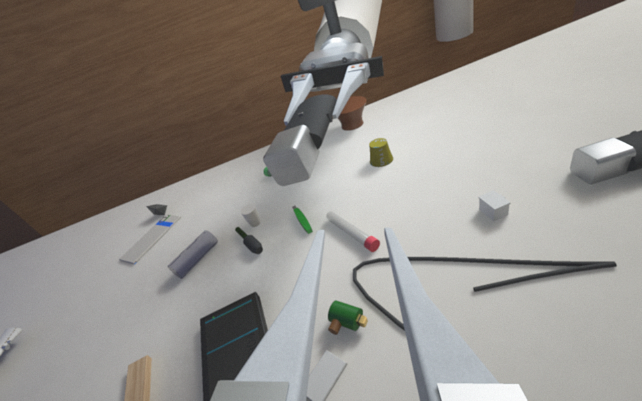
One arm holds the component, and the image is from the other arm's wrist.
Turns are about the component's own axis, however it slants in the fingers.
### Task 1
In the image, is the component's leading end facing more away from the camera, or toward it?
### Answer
Toward
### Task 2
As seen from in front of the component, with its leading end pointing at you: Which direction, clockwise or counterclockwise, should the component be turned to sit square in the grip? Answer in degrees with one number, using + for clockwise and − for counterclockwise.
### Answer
+11
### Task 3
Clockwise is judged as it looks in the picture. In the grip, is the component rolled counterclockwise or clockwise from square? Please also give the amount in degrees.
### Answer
Counterclockwise, 11 degrees
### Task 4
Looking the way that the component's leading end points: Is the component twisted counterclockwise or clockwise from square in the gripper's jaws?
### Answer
Clockwise
